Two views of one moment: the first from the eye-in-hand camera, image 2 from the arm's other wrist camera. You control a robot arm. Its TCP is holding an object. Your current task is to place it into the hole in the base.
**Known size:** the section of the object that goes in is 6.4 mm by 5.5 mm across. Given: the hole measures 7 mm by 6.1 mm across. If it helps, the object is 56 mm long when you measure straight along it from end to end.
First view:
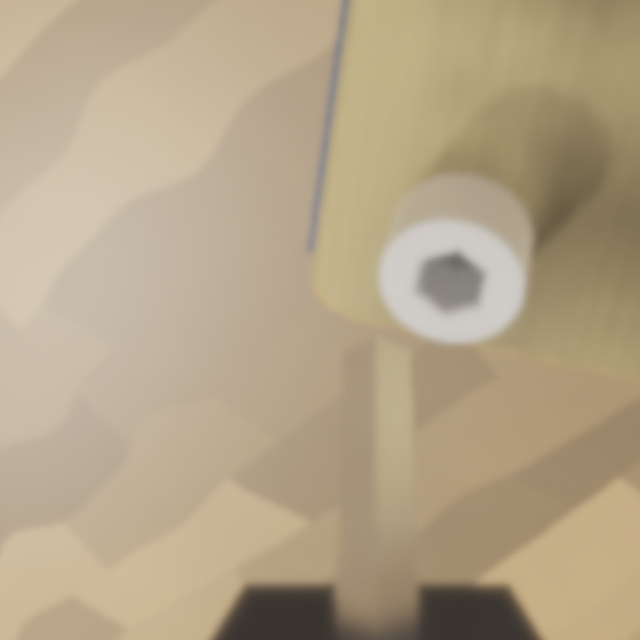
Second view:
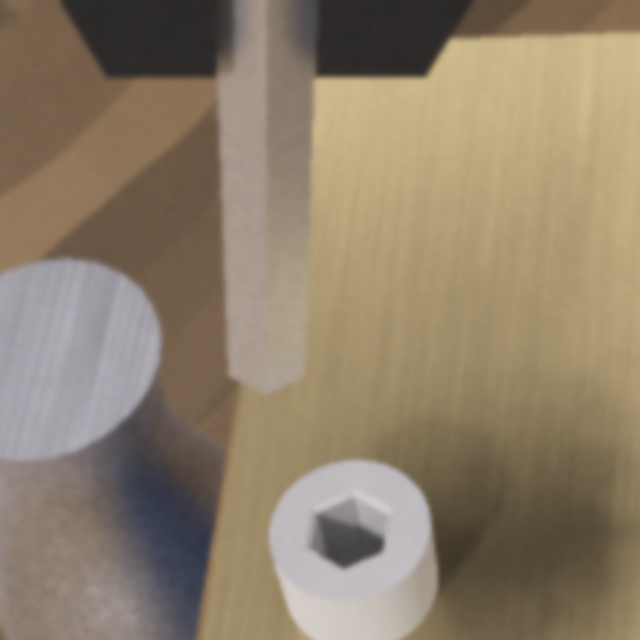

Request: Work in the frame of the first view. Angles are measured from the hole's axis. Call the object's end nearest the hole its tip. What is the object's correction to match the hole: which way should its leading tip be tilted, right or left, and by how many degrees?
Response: Right, 9.9 degrees

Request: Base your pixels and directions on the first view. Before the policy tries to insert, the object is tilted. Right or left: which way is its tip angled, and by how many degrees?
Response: Left, 9.9 degrees

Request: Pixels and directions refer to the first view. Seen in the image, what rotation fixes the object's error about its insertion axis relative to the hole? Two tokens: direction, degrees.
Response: clockwise 7.8

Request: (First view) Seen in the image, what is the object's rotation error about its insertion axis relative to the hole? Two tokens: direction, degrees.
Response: anticlockwise 7.8

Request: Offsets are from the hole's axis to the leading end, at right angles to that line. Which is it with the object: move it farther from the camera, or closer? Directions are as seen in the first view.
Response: Move it farther from the camera, 2.6 mm.

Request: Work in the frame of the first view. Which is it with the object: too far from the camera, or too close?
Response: Too close to the camera, 2.6 mm.

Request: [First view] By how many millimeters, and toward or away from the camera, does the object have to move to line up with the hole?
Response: 2.6 mm away from the camera.

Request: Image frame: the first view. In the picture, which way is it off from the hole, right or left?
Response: left
